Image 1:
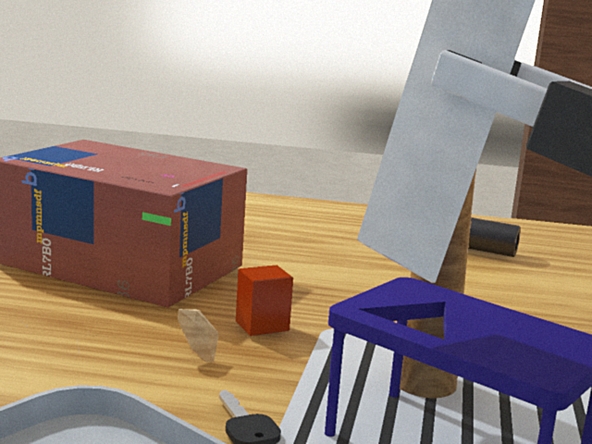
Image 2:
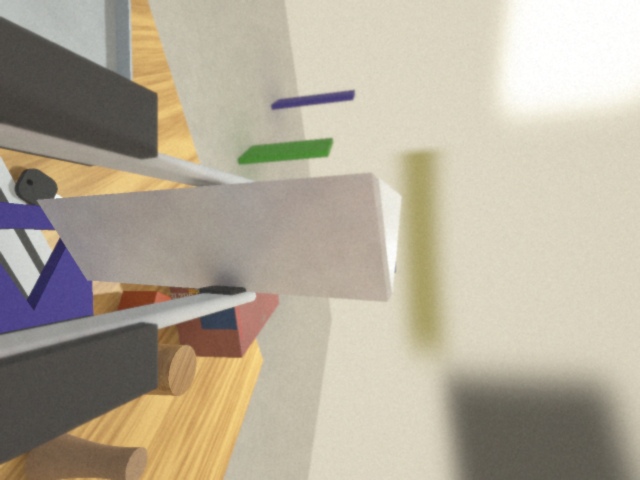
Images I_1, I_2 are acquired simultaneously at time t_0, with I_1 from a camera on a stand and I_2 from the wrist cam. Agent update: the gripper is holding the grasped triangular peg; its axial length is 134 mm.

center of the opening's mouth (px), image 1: (416, 316)
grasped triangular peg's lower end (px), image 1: (408, 258)
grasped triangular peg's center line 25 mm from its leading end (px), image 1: (427, 202)
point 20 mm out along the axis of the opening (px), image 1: (421, 271)
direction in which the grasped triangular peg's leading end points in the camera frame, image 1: [-0.25, 0.90, 0.37]
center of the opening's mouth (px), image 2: (32, 255)
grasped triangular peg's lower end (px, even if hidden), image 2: (85, 230)
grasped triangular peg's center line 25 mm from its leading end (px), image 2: (124, 229)
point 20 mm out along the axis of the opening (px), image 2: (69, 254)
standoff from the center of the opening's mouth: 28.2 mm
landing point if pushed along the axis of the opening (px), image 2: (33, 232)
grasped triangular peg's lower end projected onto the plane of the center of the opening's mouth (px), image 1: (401, 322)

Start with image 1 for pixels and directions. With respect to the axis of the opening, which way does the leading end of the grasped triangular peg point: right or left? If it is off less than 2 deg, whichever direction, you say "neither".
left

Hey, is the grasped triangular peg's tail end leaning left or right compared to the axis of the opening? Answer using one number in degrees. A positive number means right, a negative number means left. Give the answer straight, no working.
11.3

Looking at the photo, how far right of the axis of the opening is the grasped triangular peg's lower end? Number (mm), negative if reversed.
-5.8

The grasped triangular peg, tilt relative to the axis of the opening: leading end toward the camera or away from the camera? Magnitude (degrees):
4.0 deg away

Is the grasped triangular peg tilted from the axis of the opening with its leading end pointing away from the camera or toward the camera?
away

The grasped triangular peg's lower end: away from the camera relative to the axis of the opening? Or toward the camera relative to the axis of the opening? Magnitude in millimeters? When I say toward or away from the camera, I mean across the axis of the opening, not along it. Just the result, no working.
8.9 mm toward

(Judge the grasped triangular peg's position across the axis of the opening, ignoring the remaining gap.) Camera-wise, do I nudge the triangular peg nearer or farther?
farther

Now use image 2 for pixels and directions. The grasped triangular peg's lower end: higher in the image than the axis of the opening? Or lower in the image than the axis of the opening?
higher

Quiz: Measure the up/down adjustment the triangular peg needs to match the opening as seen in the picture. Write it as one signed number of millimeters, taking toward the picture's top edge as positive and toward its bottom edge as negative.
-10.6 mm
